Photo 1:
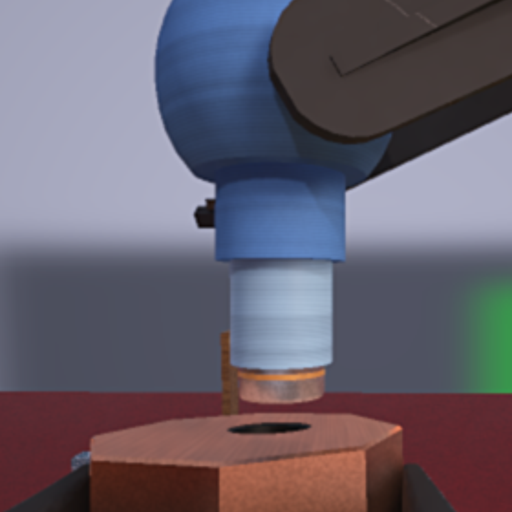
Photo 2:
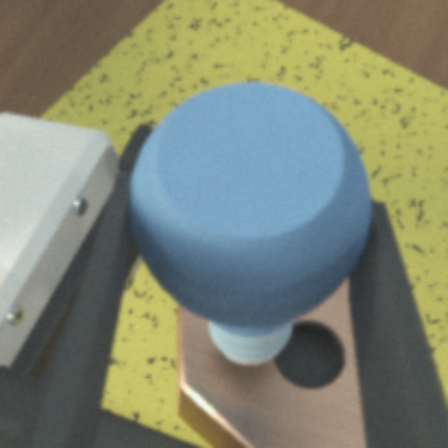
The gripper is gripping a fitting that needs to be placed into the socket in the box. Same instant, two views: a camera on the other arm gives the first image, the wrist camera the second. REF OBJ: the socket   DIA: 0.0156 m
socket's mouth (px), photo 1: (270, 427)
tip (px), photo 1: (282, 395)
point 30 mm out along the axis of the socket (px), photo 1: (268, 280)
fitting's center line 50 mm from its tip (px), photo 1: (280, 113)
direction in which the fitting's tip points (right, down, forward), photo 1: [0.00, 1.00, 0.03]
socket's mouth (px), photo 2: (309, 353)
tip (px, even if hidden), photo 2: (250, 333)
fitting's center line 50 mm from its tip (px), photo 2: (250, 218)
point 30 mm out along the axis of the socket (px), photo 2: (332, 298)
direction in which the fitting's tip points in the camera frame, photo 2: [0.01, 0.52, 0.85]
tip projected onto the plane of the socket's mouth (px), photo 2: (247, 346)
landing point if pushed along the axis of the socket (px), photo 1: (282, 438)
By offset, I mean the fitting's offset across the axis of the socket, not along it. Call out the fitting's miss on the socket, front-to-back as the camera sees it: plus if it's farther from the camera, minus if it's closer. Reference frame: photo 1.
-14.1 mm
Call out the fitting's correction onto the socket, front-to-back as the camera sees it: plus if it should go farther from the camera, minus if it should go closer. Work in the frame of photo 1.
+14.1 mm
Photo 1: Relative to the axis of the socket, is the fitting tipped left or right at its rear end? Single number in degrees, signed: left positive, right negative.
0
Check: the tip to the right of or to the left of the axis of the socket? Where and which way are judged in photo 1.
right
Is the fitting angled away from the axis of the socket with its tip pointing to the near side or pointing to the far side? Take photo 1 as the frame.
far side
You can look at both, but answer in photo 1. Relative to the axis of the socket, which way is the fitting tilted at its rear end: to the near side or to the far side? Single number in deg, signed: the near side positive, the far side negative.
+6
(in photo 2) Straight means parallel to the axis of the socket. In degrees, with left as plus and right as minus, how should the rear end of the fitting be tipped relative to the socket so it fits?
-6°
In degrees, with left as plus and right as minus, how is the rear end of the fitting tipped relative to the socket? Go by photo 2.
+6°
